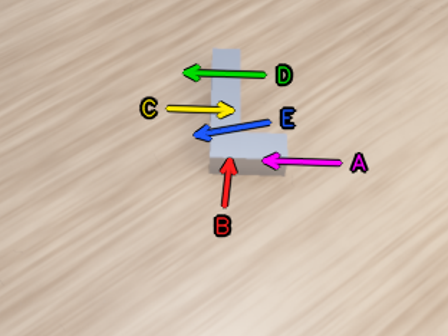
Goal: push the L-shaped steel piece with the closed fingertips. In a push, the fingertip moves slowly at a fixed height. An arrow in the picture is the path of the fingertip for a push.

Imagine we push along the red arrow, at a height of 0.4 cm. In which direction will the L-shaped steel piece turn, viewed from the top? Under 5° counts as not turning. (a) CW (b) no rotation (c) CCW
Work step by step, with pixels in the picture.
The push goes from [224, 205] to [229, 160].
In the picture, it goes mostly up.
The center of mass is at [234, 120]. Projected to the push's height, it's at [233, 125].
The push's line passes through the center of mass.
Pushing up, through the center of mass, slides it with almost no turn.
Answer: b
